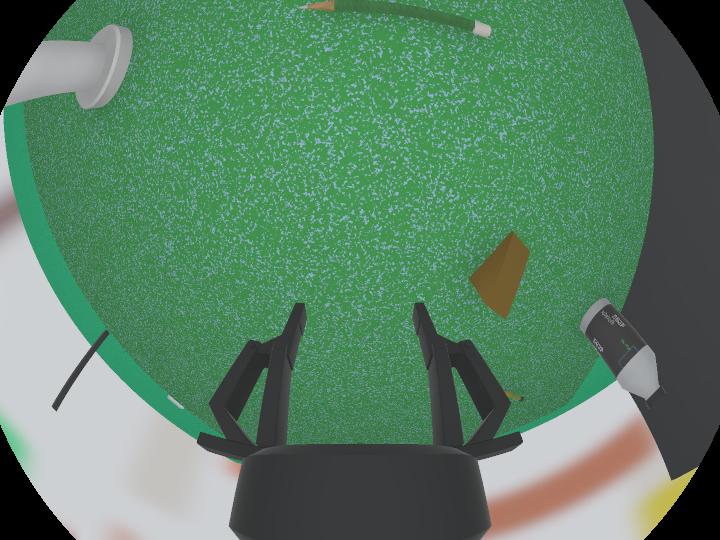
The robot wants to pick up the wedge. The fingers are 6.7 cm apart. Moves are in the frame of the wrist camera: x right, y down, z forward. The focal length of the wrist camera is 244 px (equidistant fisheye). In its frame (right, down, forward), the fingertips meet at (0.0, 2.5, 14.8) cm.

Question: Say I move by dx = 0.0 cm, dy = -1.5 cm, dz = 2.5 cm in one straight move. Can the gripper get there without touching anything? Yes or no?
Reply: Yes
